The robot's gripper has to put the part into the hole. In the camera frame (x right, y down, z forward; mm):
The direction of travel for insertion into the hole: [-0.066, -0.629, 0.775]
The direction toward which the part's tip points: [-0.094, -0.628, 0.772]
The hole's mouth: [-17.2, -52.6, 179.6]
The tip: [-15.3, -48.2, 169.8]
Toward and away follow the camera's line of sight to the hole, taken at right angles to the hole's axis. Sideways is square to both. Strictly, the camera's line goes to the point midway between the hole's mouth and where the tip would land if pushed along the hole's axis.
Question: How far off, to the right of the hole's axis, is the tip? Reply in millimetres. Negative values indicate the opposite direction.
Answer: 1.0
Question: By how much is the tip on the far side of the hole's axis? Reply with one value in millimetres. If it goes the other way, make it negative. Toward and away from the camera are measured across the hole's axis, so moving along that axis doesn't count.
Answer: -2.8
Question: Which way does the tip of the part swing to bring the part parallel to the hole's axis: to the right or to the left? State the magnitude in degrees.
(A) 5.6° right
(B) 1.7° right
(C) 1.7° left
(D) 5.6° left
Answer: B
